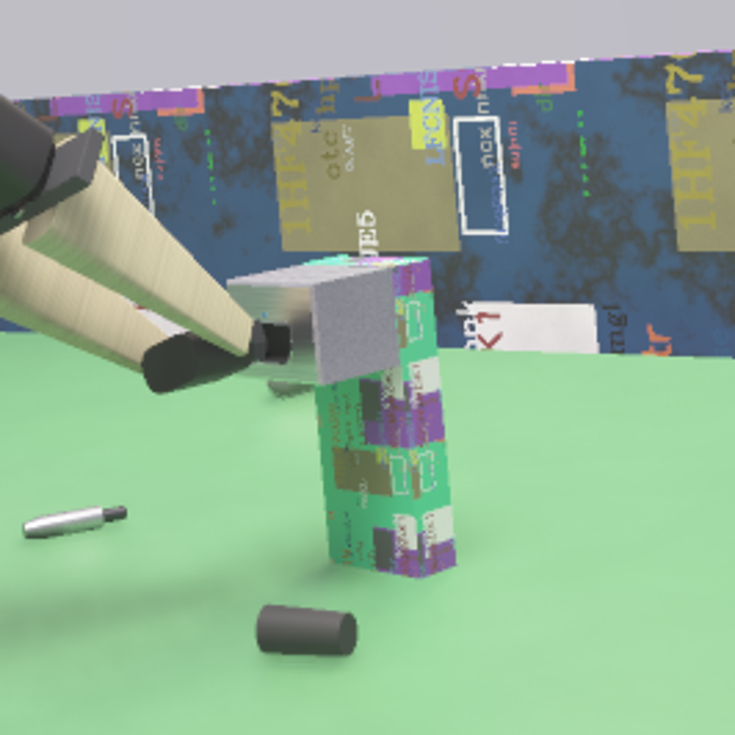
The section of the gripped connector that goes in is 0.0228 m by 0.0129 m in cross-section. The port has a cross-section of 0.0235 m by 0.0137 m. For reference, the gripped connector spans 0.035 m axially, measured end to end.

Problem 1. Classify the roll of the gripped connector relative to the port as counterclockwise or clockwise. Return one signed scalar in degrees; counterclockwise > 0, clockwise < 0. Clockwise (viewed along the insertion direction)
20
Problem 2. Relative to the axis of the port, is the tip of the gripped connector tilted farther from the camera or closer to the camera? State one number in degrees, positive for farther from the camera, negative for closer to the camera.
3
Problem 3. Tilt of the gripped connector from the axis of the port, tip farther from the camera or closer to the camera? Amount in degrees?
3° farther
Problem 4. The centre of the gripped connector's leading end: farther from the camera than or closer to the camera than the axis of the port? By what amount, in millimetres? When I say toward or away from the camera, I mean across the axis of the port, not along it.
1 mm farther
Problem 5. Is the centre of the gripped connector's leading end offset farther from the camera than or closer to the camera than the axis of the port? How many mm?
1 mm farther
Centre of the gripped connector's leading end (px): [244, 347]
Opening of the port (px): [267, 343]
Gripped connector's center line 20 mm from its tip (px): [202, 357]
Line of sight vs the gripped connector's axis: 47°
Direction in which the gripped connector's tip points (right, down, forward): [0.70, -0.06, 0.72]
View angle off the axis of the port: 49°
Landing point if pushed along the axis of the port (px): [264, 342]
